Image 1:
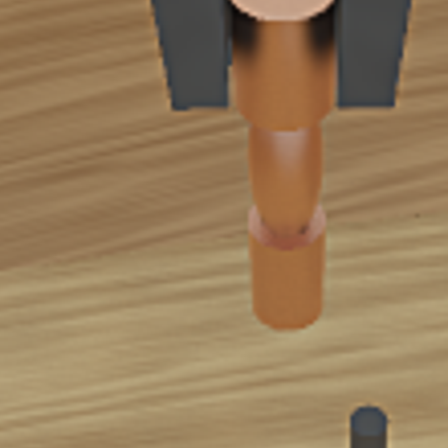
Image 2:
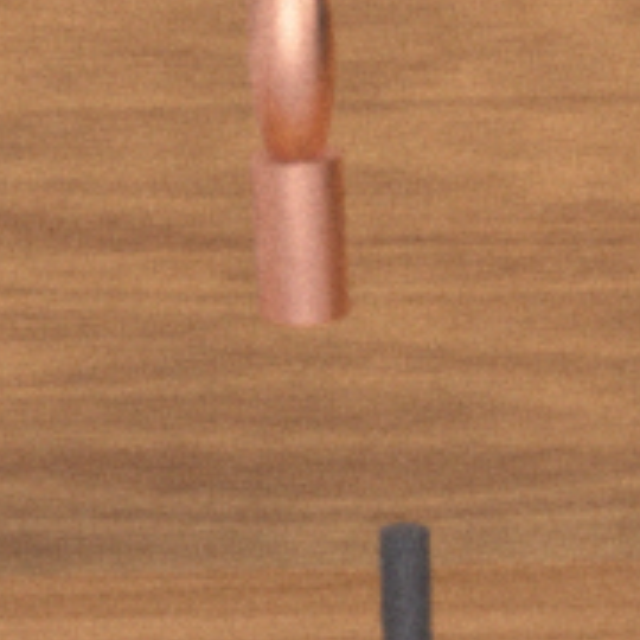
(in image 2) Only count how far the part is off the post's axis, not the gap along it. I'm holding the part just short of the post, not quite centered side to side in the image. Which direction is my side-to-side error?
Leftward.
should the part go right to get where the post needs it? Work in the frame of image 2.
yes
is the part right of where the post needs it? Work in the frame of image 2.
no
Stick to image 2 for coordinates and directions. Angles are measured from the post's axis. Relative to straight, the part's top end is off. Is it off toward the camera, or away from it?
toward
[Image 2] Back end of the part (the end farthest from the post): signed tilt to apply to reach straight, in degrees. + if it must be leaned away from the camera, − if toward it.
4°
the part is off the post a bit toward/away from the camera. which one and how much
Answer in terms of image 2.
away, 6.4 mm
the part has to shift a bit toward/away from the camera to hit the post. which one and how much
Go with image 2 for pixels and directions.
toward, 6.4 mm
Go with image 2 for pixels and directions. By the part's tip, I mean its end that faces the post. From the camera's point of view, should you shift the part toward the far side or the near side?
The near side
